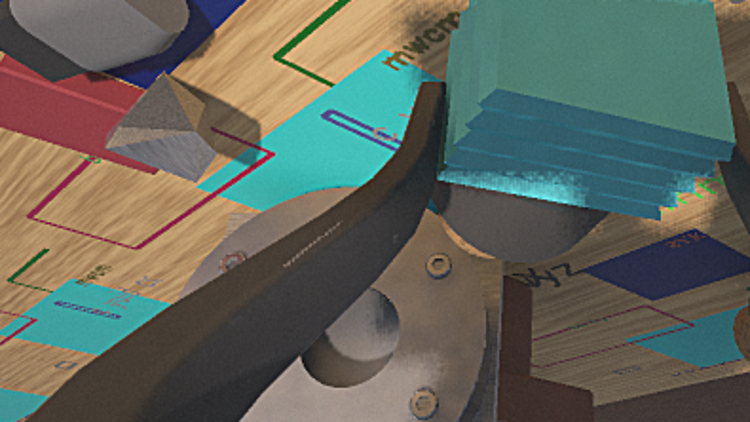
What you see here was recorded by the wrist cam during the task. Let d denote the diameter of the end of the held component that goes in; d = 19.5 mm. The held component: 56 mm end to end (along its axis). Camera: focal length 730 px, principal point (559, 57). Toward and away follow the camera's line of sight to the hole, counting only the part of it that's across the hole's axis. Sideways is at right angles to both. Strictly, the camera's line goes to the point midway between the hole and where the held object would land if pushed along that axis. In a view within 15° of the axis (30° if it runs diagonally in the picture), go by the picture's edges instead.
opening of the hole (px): (349, 334)
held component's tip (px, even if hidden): (487, 209)
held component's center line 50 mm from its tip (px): (600, 63)
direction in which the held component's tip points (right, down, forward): [-0.38, 0.55, 0.74]
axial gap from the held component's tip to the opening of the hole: 41.2 mm
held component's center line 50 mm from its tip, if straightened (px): (458, 38)
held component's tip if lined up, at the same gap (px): (297, 260)
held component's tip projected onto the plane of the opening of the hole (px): (501, 290)
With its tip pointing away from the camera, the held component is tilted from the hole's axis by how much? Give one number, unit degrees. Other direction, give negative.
+12
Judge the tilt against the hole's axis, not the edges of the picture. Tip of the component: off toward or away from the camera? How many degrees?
Away, 12°
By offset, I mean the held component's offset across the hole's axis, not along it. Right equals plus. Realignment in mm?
-34.1 mm
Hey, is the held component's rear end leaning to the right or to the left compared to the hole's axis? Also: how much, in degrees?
right, 19°
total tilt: 22°
